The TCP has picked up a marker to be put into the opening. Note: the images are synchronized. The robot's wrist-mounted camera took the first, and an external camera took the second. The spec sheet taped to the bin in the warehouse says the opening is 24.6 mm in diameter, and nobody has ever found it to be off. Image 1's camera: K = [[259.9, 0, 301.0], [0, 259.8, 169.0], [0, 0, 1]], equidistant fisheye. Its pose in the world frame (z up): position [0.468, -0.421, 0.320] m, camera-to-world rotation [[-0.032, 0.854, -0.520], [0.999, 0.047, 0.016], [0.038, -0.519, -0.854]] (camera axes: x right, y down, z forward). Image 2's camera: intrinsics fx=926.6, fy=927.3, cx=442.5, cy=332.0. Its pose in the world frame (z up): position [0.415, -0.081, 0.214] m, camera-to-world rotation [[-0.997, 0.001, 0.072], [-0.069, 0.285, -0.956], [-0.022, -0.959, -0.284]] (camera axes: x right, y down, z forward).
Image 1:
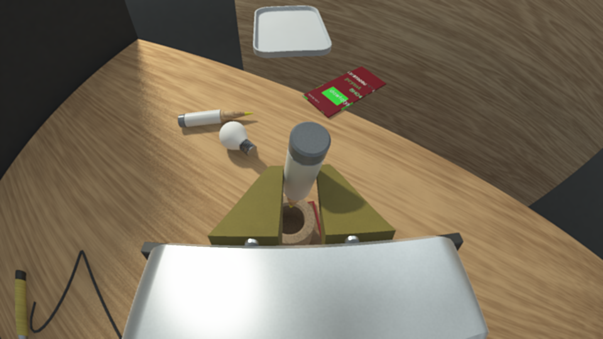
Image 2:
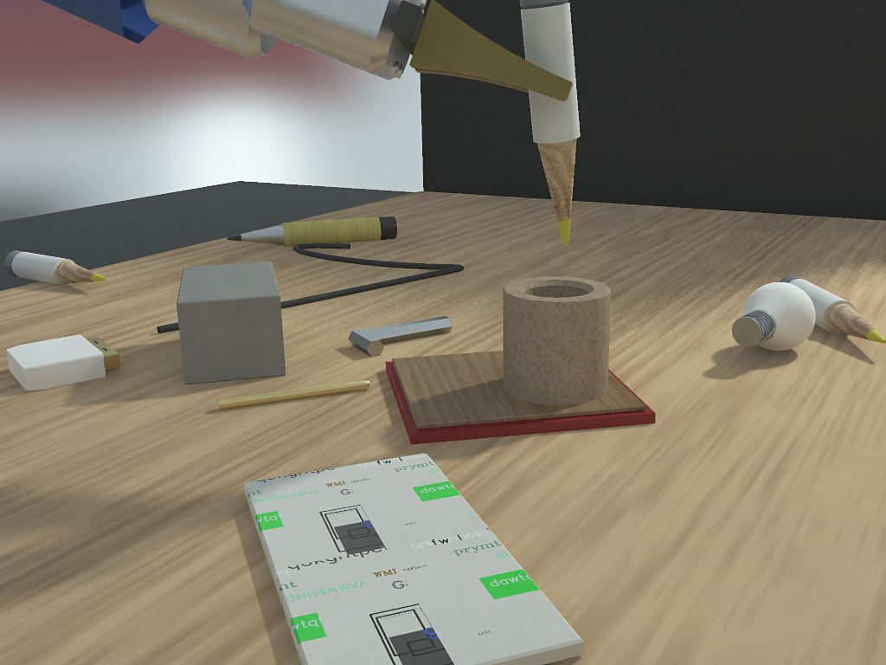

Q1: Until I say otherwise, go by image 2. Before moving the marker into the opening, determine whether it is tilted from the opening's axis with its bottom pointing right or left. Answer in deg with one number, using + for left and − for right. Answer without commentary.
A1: -5.7
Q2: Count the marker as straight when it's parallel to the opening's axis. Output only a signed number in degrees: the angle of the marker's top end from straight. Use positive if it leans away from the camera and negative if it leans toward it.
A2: -5.4
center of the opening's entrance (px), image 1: (289, 218)
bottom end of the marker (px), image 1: (290, 206)
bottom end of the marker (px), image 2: (566, 244)
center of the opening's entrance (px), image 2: (556, 288)
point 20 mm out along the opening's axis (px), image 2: (557, 236)
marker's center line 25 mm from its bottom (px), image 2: (560, 178)
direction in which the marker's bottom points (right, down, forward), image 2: [0.13, 0.92, 0.36]
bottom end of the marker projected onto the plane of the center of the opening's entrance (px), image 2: (565, 289)
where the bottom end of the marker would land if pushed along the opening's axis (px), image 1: (290, 215)
